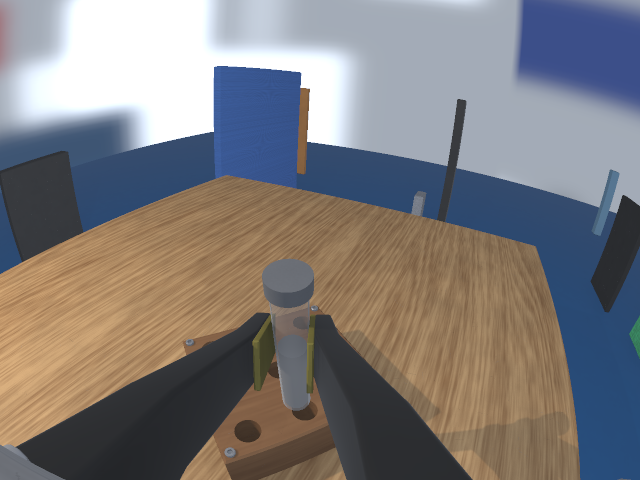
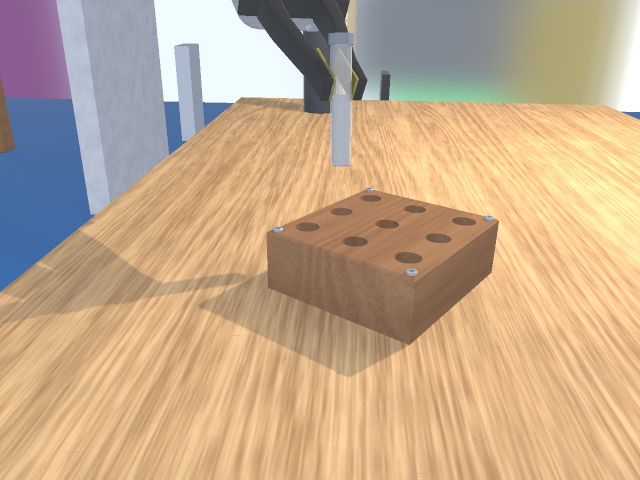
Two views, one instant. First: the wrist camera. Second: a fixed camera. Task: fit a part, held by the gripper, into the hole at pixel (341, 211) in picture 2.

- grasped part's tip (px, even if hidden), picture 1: [296, 399]
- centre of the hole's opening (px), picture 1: [304, 410]
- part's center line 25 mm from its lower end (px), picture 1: [294, 376]
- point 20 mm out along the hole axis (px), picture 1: [305, 392]
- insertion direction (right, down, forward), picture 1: [-0.06, 0.89, 0.45]
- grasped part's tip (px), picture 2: [340, 165]
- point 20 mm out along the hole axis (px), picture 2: [341, 185]
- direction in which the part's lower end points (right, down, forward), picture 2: [0.01, 0.97, 0.26]
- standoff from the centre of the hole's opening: 30.8 mm
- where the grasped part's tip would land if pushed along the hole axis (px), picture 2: [339, 205]
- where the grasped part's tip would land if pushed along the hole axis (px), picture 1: [296, 426]
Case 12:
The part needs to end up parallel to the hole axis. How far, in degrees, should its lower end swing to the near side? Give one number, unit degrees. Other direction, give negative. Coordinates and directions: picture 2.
-8
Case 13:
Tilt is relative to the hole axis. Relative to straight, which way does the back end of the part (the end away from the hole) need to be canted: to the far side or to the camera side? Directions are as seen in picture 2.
Camera side
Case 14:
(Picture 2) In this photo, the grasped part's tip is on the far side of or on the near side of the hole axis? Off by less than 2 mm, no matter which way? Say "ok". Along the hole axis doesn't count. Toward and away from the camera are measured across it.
far side
